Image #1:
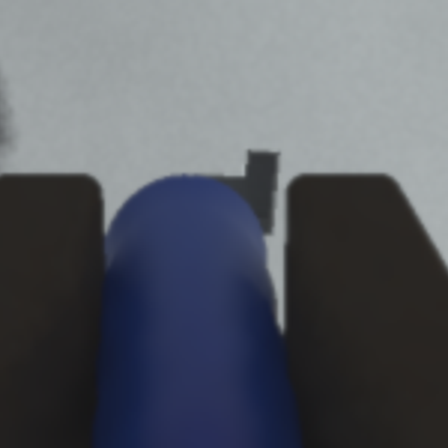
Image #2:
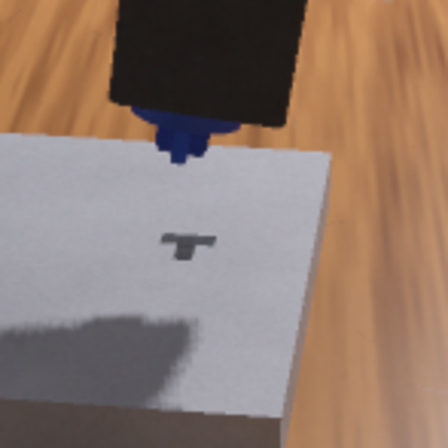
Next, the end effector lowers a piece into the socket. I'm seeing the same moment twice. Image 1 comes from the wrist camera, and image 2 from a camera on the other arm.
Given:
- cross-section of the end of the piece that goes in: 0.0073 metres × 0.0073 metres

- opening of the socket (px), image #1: (233, 190)
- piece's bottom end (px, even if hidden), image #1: (181, 233)
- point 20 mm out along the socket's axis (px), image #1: (233, 254)
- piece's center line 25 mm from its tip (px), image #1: (194, 401)
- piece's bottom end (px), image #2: (179, 156)
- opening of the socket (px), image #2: (185, 247)
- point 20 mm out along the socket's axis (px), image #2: (184, 116)
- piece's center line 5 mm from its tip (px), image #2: (184, 122)
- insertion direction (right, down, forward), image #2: [-0.03, 0.89, 0.45]
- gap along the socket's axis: 16 mm
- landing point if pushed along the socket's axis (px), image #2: (179, 260)
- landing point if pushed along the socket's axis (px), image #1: (188, 185)

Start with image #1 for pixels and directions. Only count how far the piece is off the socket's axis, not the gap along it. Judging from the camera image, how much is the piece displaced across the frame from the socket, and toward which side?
4 mm toward the left

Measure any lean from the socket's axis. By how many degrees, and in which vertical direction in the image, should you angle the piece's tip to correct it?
9.0° down

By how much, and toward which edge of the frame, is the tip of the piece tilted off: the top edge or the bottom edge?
9.0° toward the top edge

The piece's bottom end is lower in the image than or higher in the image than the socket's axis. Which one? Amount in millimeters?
higher, 1 mm

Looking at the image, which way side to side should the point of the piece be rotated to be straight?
Right

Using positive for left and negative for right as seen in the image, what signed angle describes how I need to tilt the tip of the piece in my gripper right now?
-3.8°

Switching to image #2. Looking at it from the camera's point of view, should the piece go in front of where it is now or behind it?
behind

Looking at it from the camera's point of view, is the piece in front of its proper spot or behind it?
front
